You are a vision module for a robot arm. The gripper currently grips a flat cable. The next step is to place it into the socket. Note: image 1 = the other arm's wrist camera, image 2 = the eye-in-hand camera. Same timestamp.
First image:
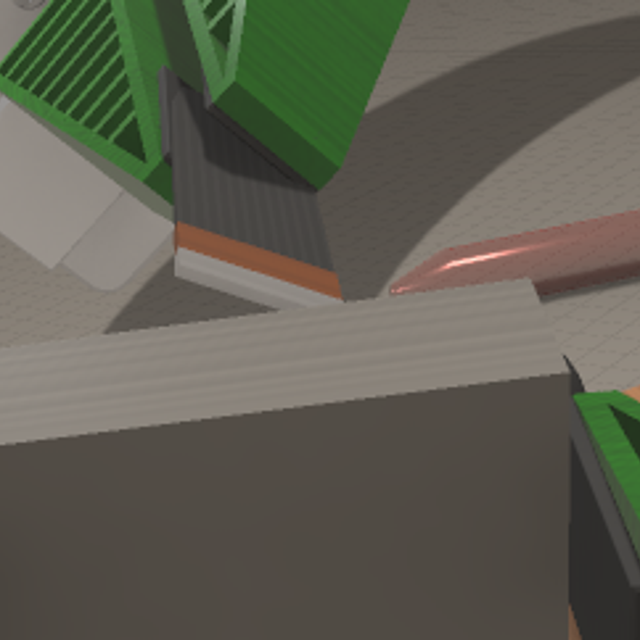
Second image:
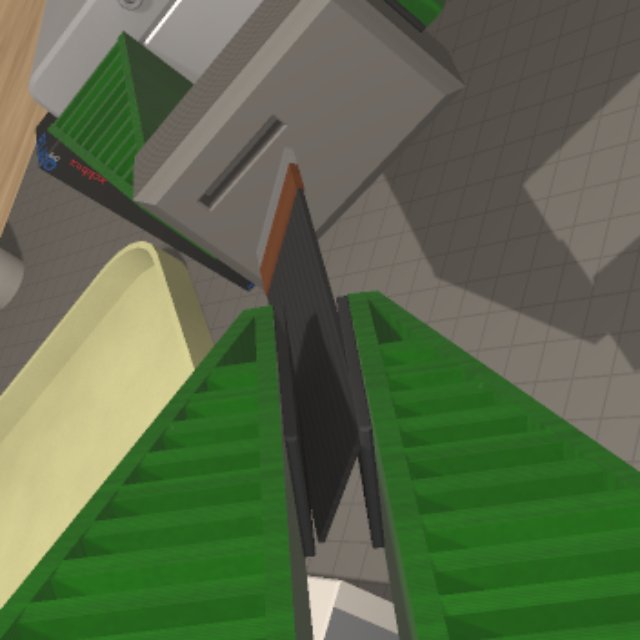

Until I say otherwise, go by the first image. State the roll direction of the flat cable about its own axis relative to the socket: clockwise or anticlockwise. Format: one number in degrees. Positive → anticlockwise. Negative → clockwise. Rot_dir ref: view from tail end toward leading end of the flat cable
27
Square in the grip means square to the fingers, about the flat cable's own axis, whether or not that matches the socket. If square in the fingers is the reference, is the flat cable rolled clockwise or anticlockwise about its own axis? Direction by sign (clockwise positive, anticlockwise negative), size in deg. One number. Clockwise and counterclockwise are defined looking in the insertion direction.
21
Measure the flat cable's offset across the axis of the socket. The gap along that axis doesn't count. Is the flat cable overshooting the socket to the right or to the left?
left
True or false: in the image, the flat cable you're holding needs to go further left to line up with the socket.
False
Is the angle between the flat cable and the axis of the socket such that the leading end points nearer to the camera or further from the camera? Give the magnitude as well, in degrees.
nearer, 3°
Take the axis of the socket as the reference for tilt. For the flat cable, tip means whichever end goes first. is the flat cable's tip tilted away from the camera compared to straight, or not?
no
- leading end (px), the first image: [261, 297]
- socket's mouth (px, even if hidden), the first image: [332, 383]
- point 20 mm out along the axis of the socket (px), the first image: [310, 267]
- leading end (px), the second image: [274, 201]
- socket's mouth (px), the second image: [240, 164]
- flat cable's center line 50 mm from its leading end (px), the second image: [339, 473]
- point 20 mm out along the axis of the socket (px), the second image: [249, 236]
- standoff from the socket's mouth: 17 mm
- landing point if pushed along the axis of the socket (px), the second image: [264, 143]
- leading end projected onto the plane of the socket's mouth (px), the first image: [275, 397]
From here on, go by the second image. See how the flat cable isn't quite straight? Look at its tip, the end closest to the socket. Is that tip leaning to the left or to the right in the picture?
Left
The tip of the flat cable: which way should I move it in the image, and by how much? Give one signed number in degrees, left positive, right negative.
-2°
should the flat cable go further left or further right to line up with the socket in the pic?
further left
